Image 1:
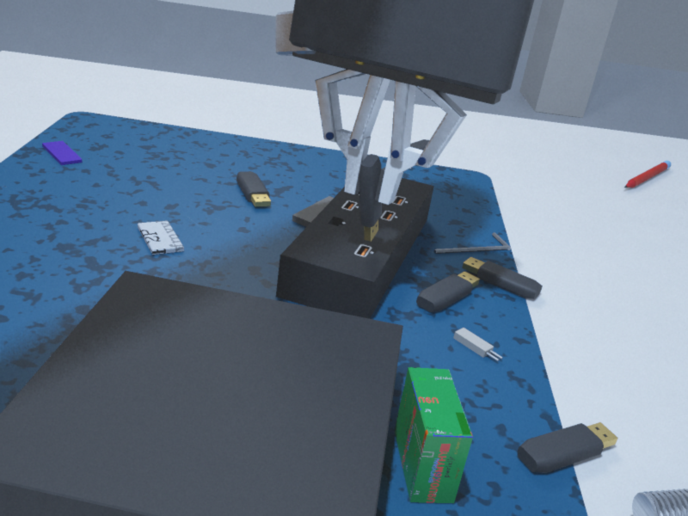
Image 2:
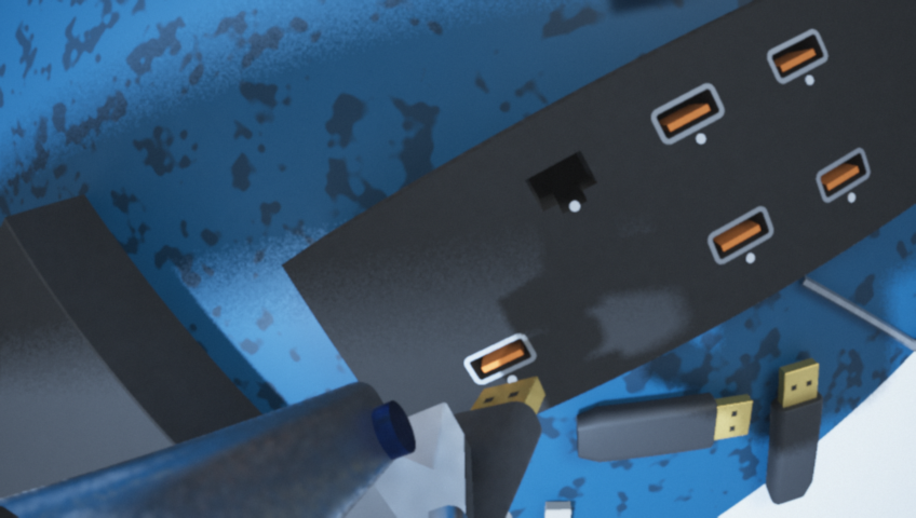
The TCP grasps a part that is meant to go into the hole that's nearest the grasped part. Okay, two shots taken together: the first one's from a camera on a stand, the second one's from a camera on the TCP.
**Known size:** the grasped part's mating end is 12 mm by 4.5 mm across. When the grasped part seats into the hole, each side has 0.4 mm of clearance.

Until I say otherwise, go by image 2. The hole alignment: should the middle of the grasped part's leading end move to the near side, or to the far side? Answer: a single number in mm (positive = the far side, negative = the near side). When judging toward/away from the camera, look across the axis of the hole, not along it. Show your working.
Image 2: tip at [514, 391], hole at [500, 359]
Image 1: tip at [371, 234], hole at [363, 250]
Let g be the gap along the axis, d the offset away from image 2's camera, and s the offset to the right in image 2
s ≈ 3.2 mm
In image 2 it looks 6.1 mm out along the axis: 0.46 g + 0.89 d - 0.03 s = 6.1
In image 1 it looks 10.0 mm out along the axis: 0.89 g - 0.32 d + 0.34 s = 10.0
Solving: g = 10.6 mm, d = 1.5 mm
=> -1.5
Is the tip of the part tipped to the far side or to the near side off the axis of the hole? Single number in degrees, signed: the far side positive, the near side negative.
-2
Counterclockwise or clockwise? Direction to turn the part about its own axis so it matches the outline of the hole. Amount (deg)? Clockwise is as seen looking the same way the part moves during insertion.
5° counterclockwise
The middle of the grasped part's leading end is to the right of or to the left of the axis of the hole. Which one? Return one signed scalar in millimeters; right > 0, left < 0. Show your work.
Tip at [514, 391], hole at [500, 359]
Gap along the axis ≈ 10.7 mm
Pushed straight in, it lands at [514, 366]
Its miss has a component of 14.9 px right
Scale that way ≈ 4.67 px/mm
Offset = 14.9 / 4.67 = 3.2 mm
=> 3.2
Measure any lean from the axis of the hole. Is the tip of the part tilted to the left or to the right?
The tip is tilted to the right.
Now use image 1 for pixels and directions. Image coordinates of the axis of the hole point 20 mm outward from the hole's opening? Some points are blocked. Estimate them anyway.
[368, 220]
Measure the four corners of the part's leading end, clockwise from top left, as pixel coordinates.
[371, 228], [378, 230], [371, 241], [364, 240]
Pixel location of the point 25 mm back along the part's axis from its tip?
[370, 200]
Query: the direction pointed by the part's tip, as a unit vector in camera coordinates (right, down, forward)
[0.04, 0.77, 0.64]
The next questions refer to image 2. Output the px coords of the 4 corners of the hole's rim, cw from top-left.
[468, 362], [520, 336], [532, 356], [480, 381]
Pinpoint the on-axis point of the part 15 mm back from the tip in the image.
[490, 435]
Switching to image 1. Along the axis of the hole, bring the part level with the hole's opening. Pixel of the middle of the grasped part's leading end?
[368, 250]
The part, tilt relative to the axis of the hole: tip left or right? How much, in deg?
8° right
